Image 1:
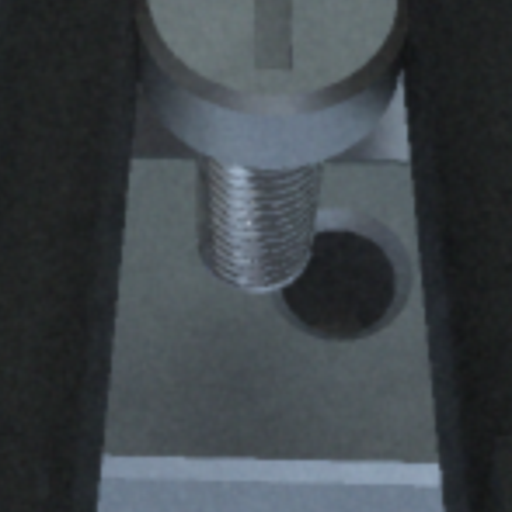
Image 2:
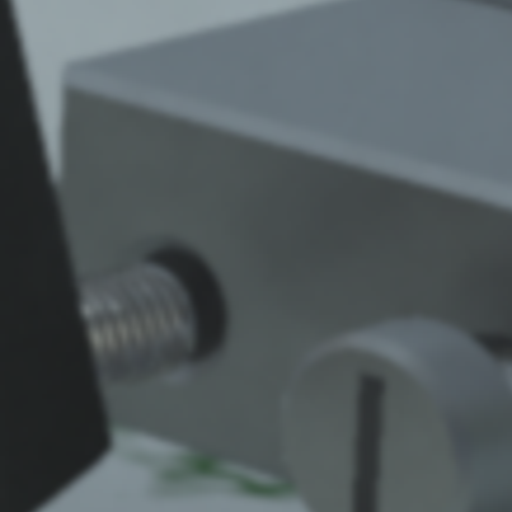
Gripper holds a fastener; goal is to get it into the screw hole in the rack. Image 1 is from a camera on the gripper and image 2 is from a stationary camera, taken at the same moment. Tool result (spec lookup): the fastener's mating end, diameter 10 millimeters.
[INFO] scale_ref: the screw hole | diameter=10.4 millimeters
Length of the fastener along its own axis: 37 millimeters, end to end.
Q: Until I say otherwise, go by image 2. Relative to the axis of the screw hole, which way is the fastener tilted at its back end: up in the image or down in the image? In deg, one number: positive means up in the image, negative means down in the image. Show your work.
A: Tip at [153, 319]
10 mm back along its center line: [70, 339]
If it were straight, that would be at [73, 341]
The difference has a component of 3.4 px up in the image
At about 12.06 px/mm, that's 3.4 / 12.06 = 0.3 mm
Its back end leans asin(0.3 / 10) = 2° that way, so its tip points down in the image
Answer: +2

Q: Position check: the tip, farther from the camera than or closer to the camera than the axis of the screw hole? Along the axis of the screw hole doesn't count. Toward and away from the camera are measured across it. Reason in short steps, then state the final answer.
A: Image 2: tip at [153, 319], screw hole at [168, 308]
Image 1: tip at [254, 242], screw hole at [338, 273]
Let g be the gap along the axis, d the offset away from image 2's camera, and s the offset downward in image 2
s ≈ 0.6 mm
In image 2 it looks 1.5 mm out along the axis: 0.68 g + 0.74 d = 1.5
In image 1 it looks -7.2 mm across the axis (right is positive): 0.86 d - 0.52 s = -7.2
Solving: g = 10.9 mm, d = -8.0 mm
Answer: closer
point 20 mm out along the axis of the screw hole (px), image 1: [349, 158]
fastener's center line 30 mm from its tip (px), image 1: [268, 47]
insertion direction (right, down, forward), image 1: [-0.01, 0.62, 0.78]
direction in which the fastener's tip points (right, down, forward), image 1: [-0.04, 0.61, 0.79]
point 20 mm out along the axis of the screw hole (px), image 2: [11, 351]
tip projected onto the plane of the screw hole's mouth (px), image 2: [239, 296]
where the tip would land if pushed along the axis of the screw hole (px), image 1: [253, 302]
